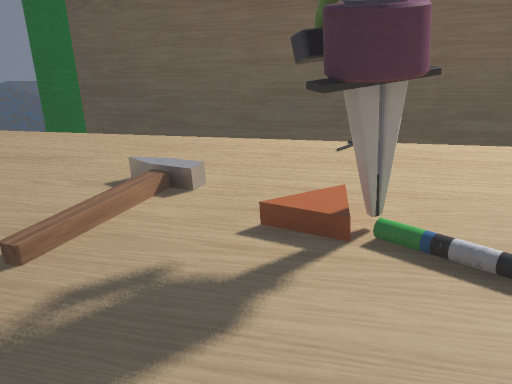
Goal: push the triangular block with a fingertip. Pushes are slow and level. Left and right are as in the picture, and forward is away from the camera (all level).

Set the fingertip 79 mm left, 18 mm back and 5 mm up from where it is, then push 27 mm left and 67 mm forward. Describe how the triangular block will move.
It slides, and turns clockwise by about 10° (seen from above).
